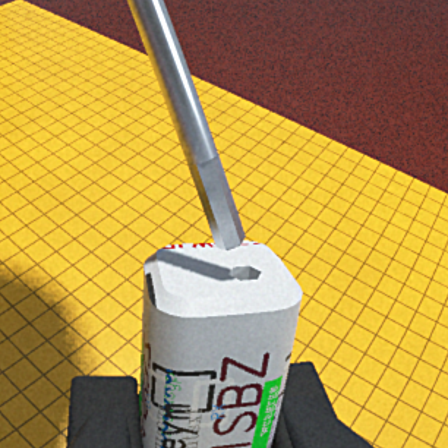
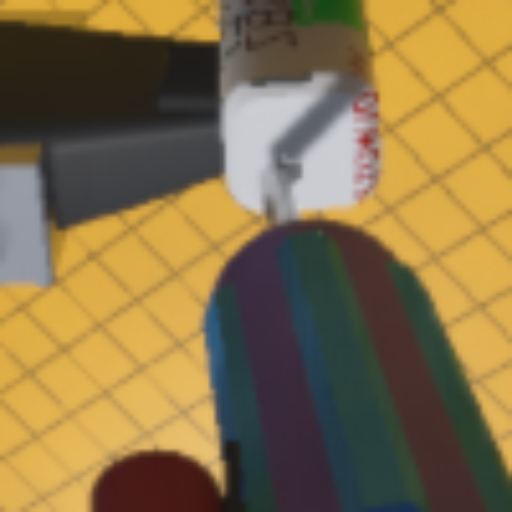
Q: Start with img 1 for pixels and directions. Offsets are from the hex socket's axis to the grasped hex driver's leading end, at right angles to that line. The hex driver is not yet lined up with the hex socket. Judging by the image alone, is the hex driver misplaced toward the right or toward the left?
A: Toward the left
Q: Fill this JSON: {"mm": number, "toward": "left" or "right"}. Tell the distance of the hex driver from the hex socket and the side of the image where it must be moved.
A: {"mm": 1.8, "toward": "right"}
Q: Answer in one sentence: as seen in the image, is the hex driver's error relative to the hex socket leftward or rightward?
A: Its error is leftward.
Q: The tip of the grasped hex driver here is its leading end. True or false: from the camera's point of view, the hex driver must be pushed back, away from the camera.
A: True
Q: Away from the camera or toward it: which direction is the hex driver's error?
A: Toward the camera.
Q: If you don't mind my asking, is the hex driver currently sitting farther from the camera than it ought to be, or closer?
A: closer
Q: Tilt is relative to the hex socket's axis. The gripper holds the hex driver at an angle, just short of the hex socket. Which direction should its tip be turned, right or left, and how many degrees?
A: Left, 20.4 degrees
